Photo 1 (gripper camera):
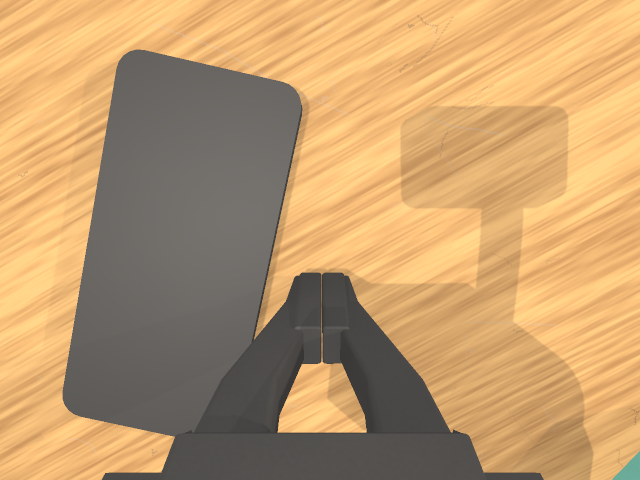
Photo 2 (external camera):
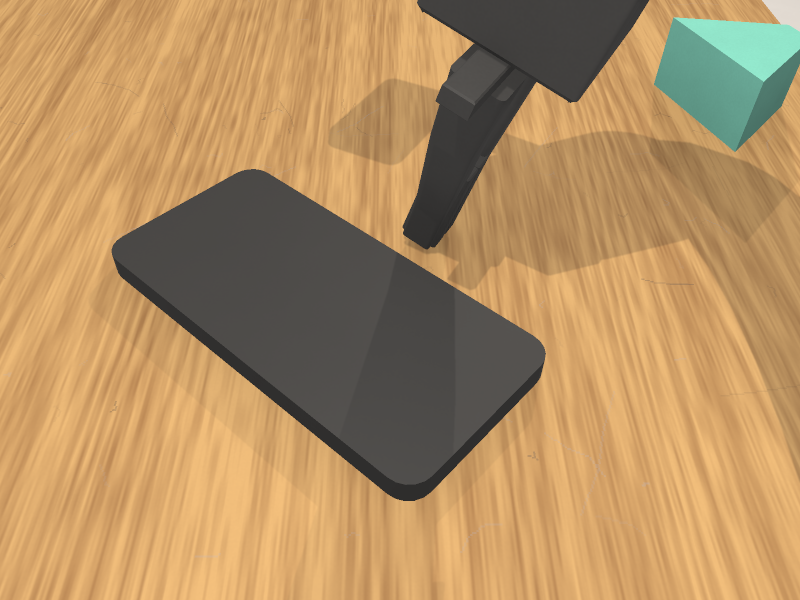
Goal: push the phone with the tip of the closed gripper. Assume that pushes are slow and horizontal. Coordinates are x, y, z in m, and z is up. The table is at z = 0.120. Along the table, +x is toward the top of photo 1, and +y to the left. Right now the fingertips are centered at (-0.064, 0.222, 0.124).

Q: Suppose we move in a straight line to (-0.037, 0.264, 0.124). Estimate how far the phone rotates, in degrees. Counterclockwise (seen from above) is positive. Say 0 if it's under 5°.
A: 21

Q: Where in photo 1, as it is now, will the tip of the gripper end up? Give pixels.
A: (209, 218)

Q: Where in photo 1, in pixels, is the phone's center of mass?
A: (181, 254)
